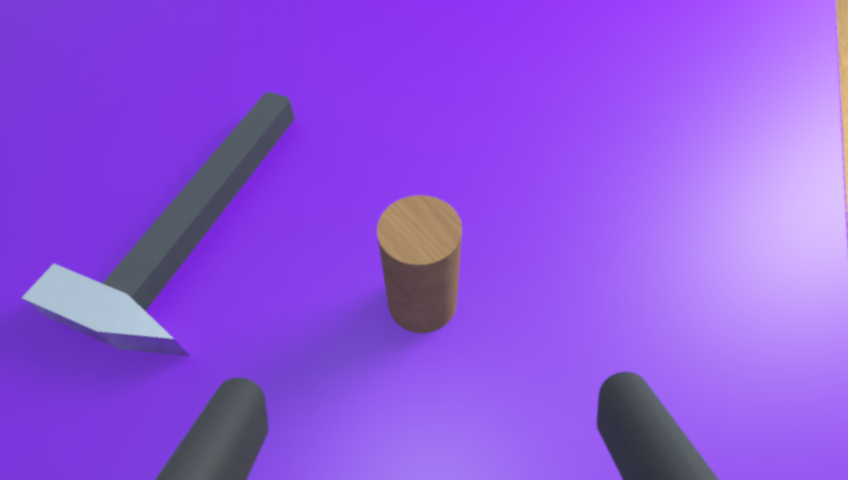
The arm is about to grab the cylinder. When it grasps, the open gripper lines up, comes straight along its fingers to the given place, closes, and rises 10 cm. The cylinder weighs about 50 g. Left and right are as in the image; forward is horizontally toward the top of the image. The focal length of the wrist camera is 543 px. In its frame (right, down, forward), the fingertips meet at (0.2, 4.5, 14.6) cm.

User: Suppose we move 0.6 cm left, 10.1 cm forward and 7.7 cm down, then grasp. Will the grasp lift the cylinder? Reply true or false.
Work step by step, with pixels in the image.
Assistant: Open fingertips: (329, 251) and (509, 248)
Their height above the table: 4.9 cm
Way in: clear.
The fingers overlap it by 3.1 cm from their tips.
Width at the pads: 3.8 cm
Once gripped, the pads press on it head-on.
Weight: about 50 g
Center of mass: (421, 268)
The pads can hold that.
Answer: true

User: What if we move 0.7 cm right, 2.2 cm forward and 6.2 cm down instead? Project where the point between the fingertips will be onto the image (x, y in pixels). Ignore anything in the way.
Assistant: (450, 398)

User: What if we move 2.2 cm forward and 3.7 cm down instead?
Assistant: (431, 376)
